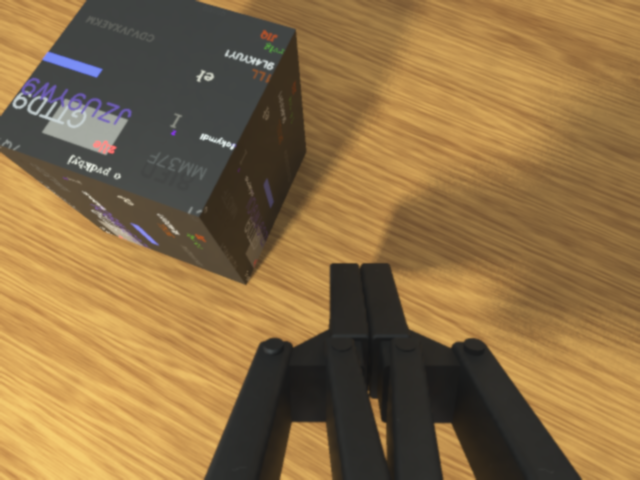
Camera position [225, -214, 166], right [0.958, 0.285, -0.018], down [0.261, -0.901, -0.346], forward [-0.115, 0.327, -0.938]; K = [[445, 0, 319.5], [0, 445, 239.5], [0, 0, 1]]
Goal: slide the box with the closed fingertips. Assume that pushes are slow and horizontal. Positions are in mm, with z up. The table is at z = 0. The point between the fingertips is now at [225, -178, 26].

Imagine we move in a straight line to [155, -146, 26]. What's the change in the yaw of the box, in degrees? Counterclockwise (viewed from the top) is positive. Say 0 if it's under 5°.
0

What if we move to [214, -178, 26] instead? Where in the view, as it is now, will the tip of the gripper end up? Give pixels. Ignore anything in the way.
[325, 279]
